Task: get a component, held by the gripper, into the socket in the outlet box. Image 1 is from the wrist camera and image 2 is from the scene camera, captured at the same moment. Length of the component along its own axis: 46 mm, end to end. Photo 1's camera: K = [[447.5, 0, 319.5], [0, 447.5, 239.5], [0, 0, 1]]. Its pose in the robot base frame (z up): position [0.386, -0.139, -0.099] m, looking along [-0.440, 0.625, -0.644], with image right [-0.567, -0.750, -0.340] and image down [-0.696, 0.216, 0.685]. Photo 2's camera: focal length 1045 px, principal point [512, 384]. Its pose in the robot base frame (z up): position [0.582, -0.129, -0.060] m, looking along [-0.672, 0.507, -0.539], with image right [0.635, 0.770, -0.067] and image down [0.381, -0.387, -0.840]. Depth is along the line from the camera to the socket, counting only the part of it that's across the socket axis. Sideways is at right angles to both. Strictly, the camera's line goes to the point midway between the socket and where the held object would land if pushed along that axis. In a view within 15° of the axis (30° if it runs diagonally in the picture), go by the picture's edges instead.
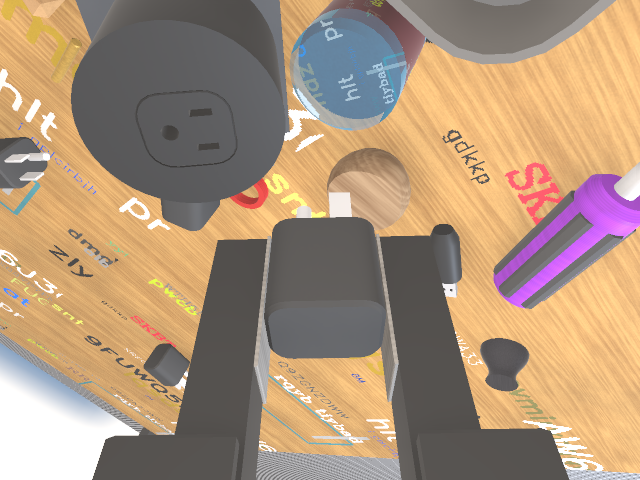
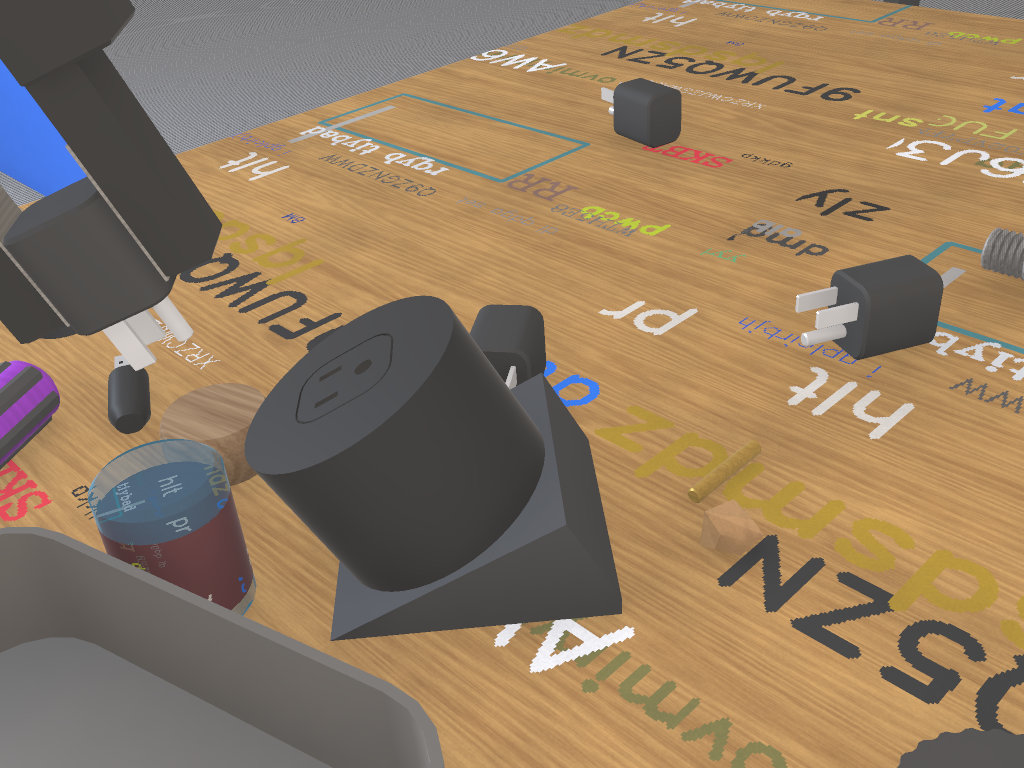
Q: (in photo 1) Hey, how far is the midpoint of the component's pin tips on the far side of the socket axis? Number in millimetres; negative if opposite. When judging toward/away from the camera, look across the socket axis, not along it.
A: 11.8

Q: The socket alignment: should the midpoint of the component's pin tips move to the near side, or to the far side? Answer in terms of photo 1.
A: near side
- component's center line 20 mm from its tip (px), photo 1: [323, 255]

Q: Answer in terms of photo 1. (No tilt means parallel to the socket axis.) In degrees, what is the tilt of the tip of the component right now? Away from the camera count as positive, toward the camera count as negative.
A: +2°

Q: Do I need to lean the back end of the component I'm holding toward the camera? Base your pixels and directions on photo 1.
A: No.
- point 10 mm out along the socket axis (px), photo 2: [321, 349]
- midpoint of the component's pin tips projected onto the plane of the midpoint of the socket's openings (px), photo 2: [231, 413]
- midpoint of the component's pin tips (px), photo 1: [322, 209]

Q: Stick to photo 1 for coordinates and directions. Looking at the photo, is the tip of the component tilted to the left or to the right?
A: To the right.

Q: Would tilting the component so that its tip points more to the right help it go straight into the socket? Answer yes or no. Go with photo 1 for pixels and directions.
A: no
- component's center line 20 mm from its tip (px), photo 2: [122, 287]
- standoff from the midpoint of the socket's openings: 26.5 mm
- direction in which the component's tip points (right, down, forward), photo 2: [0.41, 0.73, 0.54]
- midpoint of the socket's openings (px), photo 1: [188, 131]
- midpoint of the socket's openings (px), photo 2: [344, 377]
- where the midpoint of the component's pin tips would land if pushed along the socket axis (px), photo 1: [313, 159]
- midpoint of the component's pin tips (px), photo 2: [168, 345]

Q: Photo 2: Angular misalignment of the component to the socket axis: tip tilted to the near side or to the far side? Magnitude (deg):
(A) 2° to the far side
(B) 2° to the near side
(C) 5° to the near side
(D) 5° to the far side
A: D

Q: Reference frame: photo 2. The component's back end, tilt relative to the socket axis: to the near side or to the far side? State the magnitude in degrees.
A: 5° to the near side
